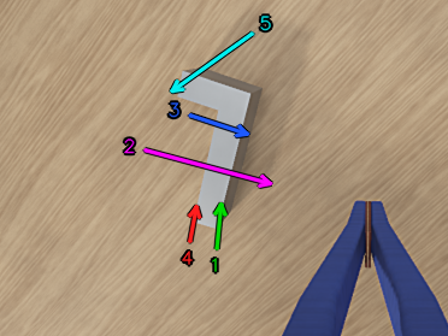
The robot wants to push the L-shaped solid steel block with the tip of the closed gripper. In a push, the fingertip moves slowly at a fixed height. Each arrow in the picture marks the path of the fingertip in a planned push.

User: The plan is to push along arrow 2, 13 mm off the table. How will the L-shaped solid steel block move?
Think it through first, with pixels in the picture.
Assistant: The push goes from (145, 150) to (270, 183).
In the picture, it goes mostly right.
The center of mass is at (224, 142).
The push's line passes below the center of mass.
Pushing right, below the center of mass, turns it counterclockwise.
Answer: It slides, and turns counterclockwise by about 50° (seen from above).
